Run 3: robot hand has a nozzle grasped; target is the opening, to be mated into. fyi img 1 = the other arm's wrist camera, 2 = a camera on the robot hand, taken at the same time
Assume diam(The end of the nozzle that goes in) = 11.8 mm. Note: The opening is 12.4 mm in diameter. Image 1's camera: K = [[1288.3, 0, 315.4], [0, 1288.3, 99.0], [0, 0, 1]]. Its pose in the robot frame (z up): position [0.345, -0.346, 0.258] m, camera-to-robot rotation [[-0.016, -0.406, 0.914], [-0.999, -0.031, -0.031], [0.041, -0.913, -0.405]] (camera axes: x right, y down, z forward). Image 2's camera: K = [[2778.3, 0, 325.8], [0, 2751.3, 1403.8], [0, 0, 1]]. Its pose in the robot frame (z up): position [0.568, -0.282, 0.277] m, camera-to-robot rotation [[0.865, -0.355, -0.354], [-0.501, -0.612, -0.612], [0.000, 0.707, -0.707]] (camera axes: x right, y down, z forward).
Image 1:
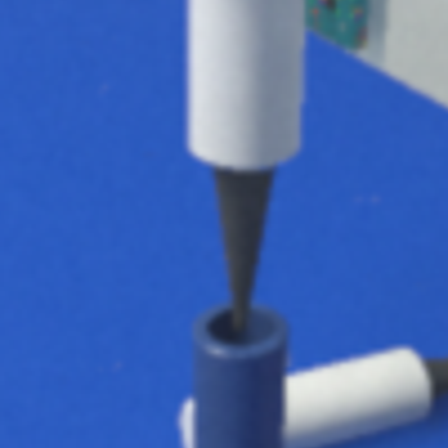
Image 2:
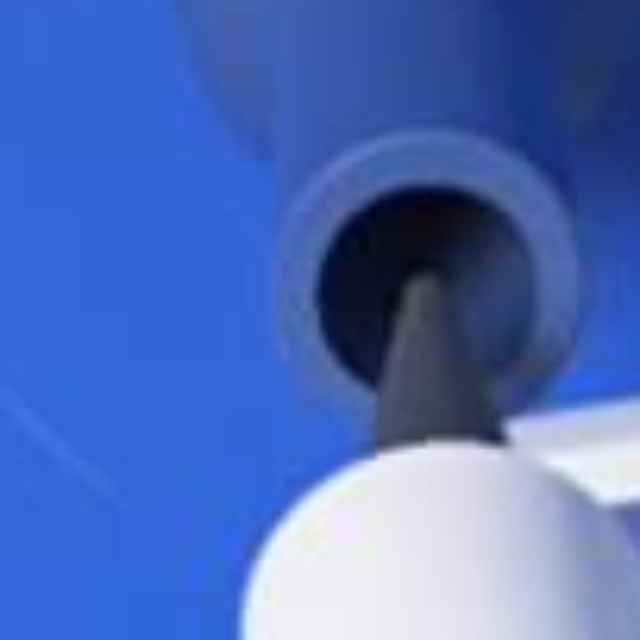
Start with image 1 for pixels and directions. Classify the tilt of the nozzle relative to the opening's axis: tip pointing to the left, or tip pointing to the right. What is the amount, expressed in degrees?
0°
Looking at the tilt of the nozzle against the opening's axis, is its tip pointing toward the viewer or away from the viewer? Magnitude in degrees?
0°
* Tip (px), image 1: [240, 326]
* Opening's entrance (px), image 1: [240, 326]
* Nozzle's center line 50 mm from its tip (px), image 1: [246, 70]
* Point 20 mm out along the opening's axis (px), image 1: [242, 230]
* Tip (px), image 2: [427, 297]
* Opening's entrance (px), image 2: [427, 296]
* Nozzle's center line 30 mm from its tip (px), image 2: [444, 563]
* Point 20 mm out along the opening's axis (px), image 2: [437, 464]
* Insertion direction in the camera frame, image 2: [0.00, -0.71, 0.71]
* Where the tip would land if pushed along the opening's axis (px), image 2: [427, 296]
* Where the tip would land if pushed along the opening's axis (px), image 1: [240, 326]
